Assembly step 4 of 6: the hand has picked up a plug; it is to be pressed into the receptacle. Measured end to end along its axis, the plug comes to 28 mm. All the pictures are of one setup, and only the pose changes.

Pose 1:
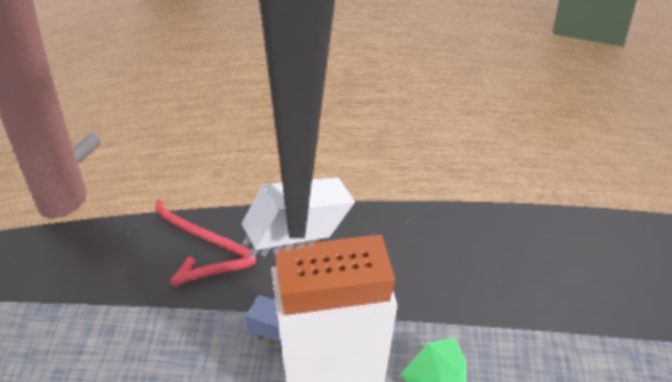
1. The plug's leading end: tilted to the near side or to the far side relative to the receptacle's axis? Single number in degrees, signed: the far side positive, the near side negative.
-3

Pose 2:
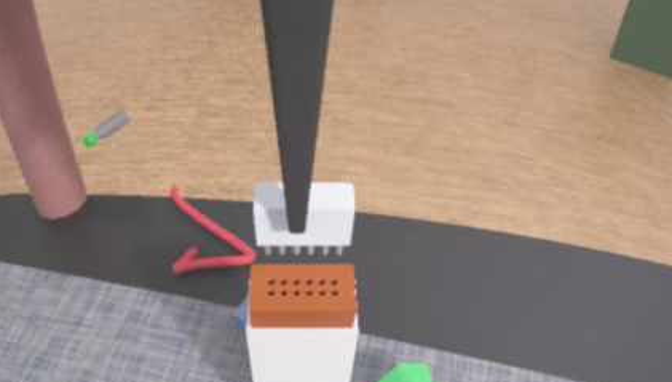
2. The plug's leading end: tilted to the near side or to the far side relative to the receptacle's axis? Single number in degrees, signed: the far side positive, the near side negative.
0
